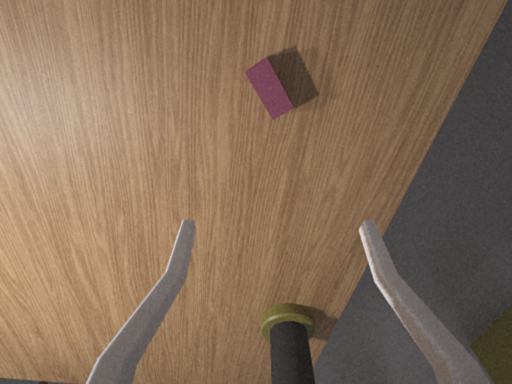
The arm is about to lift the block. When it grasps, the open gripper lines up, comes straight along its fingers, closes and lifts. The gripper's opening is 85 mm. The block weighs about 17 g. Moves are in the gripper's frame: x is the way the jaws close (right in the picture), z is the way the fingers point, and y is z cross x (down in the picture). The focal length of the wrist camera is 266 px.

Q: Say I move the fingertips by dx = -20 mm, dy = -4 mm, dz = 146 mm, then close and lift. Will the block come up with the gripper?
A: Yes.

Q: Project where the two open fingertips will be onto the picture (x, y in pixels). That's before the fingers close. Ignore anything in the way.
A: (198, 85) and (295, 85)

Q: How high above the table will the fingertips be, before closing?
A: 12 mm

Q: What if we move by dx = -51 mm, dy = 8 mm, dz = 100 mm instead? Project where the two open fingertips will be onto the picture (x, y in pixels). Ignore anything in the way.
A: (153, 126) and (260, 127)

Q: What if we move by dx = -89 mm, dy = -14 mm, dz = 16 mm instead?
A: (25, 182) and (188, 183)

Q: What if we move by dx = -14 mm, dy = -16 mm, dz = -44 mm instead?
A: (129, 297) and (367, 300)

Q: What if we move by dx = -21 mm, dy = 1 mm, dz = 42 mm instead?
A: (173, 171) and (309, 171)
